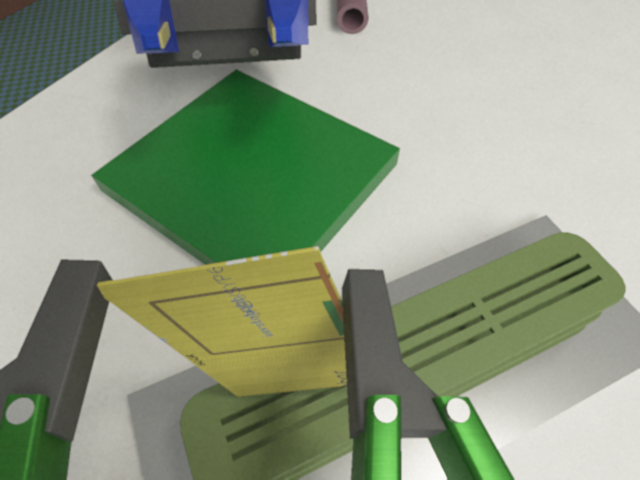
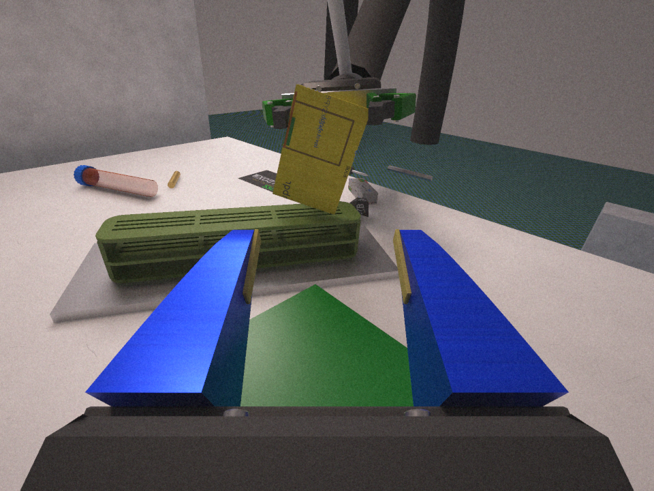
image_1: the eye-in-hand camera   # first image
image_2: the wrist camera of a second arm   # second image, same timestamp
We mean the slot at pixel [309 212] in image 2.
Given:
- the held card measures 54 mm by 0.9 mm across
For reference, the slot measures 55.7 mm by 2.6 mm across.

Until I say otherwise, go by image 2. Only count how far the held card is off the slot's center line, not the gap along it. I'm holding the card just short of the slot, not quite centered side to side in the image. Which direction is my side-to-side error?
Leftward.

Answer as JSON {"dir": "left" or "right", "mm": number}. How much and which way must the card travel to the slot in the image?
{"dir": "right", "mm": 5}

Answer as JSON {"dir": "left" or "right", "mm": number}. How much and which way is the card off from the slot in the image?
{"dir": "left", "mm": 5}

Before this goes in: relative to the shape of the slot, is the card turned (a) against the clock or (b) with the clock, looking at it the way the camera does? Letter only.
b

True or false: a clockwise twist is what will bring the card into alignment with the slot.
False

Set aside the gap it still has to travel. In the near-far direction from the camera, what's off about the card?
It's too near the camera.

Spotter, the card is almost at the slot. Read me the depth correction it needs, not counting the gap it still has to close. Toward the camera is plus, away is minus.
-3 mm

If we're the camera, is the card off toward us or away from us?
toward us

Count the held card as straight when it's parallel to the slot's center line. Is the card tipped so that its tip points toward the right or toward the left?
Its tip points toward the left.

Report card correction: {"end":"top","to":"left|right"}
{"end":"top","to":"left"}

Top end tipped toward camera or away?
toward

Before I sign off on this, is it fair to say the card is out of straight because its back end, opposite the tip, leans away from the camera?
No

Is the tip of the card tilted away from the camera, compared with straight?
Yes
